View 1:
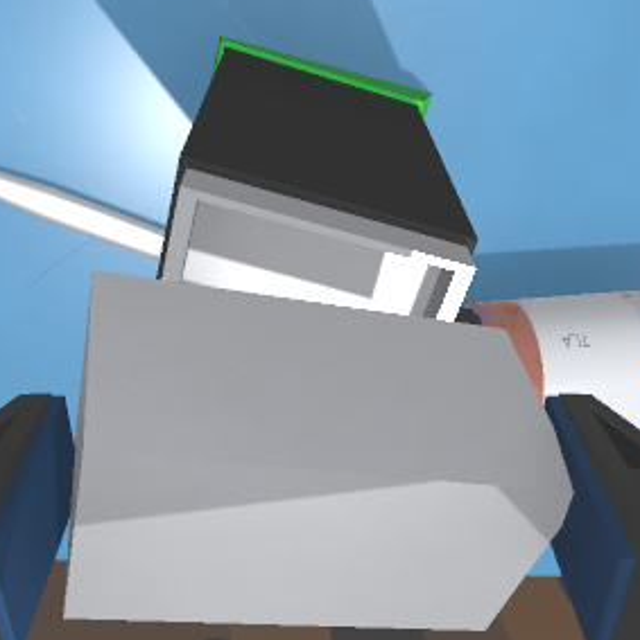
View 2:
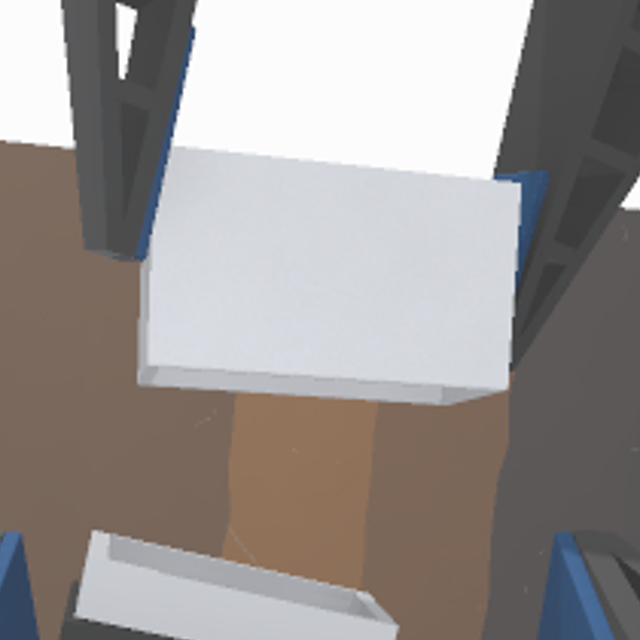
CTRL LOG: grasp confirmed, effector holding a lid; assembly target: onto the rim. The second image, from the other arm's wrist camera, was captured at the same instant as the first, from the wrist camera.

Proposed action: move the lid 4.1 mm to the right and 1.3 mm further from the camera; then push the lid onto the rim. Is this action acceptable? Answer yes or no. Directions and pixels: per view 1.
No. Tilt the lid's tail end 8° to the left and 11° nearer to the camera, pivoting on its leading end. Then make that move, and guide it straight on.

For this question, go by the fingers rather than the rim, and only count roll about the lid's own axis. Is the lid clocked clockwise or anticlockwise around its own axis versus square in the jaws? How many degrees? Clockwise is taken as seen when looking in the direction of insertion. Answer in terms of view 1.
Clockwise, 15°
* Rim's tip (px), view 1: (312, 292)
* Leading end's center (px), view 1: (286, 382)
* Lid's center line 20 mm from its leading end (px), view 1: (305, 479)
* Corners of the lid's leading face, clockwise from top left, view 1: (92, 268), (504, 327), (430, 467), (75, 436)
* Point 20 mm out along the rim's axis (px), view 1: (313, 342)
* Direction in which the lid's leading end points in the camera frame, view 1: [-0.14, -0.73, 0.67]
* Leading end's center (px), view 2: (313, 387)
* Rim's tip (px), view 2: (240, 576)
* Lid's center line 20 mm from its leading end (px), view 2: (319, 270)
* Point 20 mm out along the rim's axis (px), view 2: (267, 469)
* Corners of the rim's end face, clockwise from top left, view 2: (92, 530), (368, 593), (398, 626), (87, 556)
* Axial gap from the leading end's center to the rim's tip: 35.7 mm
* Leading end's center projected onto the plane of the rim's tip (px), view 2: (263, 581)
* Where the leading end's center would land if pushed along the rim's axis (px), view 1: (290, 286)
